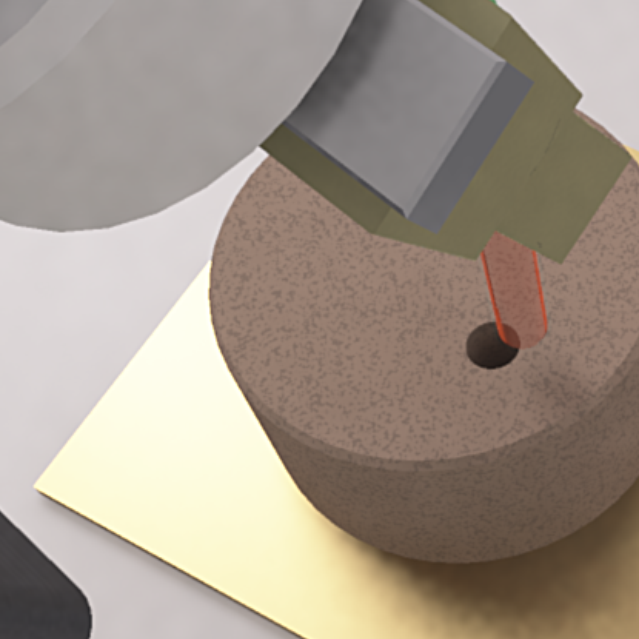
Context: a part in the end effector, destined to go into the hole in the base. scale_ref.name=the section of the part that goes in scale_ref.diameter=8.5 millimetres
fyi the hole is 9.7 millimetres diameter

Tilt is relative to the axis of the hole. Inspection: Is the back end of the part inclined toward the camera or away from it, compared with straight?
The back end is inclined 5° toward the camera.

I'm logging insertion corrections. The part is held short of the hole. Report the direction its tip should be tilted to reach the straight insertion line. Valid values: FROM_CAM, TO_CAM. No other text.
TO_CAM

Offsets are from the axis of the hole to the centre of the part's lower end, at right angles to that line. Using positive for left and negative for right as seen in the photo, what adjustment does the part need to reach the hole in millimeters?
+5.8 mm

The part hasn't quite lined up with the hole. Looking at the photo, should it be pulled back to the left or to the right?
It should be pulled back to the left.

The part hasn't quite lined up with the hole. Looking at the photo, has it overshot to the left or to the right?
It has overshot to the right.

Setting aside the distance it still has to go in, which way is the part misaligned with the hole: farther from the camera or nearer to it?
Nearer

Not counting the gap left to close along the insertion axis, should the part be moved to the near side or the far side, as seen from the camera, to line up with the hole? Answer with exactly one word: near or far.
far

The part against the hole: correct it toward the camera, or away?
away
